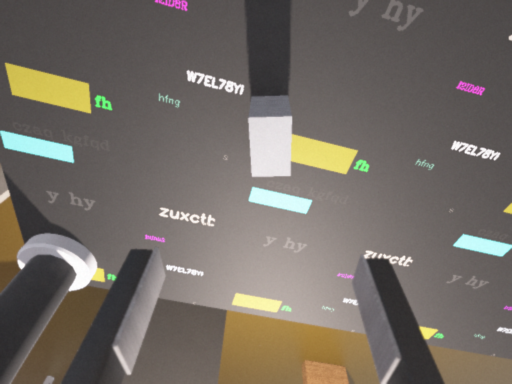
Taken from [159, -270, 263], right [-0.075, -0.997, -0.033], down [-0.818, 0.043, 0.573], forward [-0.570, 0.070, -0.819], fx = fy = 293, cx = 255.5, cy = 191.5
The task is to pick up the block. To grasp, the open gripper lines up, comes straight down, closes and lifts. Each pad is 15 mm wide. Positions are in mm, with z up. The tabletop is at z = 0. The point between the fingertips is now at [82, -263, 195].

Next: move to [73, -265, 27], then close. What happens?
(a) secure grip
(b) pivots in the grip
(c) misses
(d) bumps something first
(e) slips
a
